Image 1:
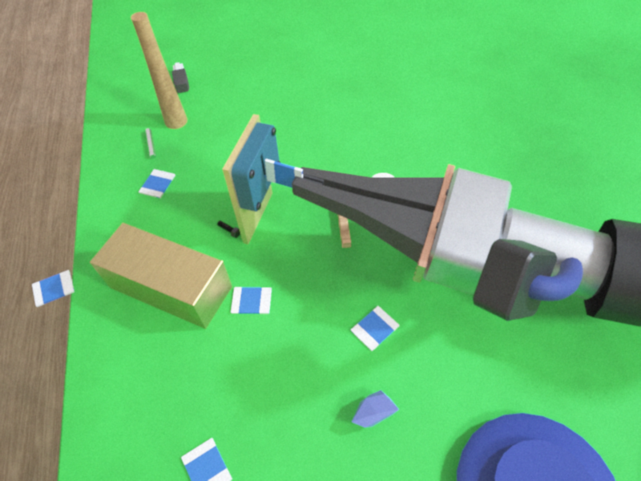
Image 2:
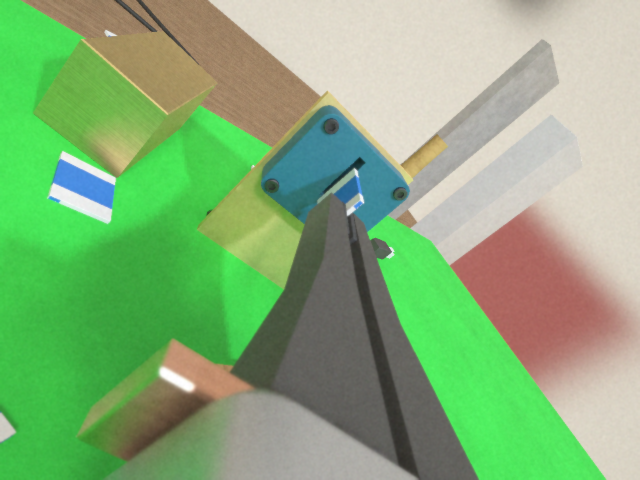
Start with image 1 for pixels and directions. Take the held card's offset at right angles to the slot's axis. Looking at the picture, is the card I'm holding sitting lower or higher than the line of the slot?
lower
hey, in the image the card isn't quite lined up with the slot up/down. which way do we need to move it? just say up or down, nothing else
up
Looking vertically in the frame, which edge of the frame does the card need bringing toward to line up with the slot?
The top edge
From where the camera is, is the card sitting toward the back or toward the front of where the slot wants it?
back
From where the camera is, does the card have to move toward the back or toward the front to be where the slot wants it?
front
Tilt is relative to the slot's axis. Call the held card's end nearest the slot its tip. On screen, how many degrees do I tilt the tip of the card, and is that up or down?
4°, down
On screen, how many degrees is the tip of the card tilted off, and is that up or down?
4°, up
